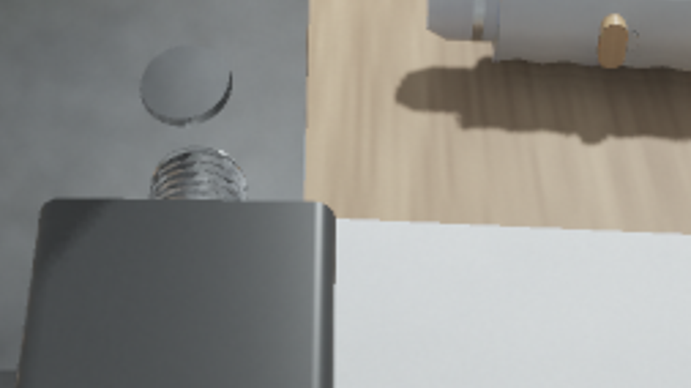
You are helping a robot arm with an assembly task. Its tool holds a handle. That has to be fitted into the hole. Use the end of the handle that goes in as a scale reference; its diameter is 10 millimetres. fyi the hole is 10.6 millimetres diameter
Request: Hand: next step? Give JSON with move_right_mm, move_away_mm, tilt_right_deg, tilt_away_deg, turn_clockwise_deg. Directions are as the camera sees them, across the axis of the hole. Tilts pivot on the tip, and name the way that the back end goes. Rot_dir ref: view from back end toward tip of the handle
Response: {"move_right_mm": 1.7, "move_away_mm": 0.5, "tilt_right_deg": 11, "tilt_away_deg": 1, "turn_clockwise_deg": 0}
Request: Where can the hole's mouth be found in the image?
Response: (186, 86)
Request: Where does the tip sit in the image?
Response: (198, 183)
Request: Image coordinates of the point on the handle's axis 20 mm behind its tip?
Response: (189, 308)
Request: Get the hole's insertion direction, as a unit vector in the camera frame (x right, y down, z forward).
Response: [-0.19, -0.48, 0.86]
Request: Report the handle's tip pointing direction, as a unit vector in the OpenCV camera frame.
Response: [0.00, -0.52, 0.85]
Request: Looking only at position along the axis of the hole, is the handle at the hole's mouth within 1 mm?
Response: No
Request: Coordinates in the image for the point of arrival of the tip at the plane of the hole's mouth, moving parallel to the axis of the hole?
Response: (170, 87)
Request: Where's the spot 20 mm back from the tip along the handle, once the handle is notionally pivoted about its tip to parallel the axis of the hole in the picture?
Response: (232, 299)
